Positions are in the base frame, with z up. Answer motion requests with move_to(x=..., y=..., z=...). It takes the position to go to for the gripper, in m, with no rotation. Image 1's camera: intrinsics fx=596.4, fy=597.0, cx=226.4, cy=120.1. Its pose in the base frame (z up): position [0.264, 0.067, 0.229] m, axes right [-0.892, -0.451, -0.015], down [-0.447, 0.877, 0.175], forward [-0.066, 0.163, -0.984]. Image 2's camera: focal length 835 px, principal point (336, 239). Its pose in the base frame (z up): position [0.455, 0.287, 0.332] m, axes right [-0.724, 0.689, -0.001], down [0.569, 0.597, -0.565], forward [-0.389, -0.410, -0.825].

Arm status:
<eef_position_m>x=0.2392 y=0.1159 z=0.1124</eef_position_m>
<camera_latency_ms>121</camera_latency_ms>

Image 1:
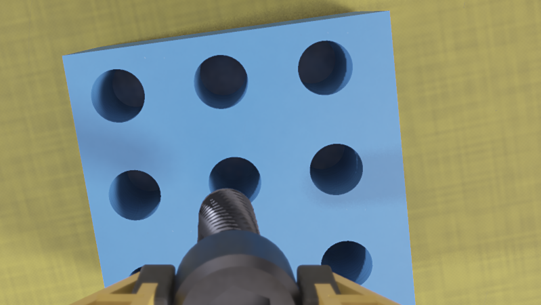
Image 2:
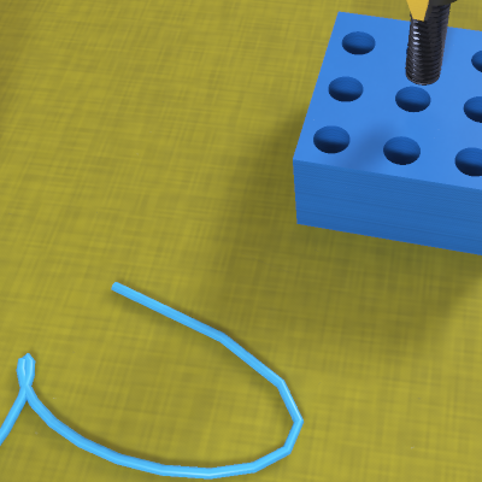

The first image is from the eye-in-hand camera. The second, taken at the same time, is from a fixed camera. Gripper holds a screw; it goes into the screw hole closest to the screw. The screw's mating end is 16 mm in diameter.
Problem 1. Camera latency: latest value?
121 ms

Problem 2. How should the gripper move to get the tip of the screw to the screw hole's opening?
move_to(x=0.2386, y=0.1116, z=0.0931)
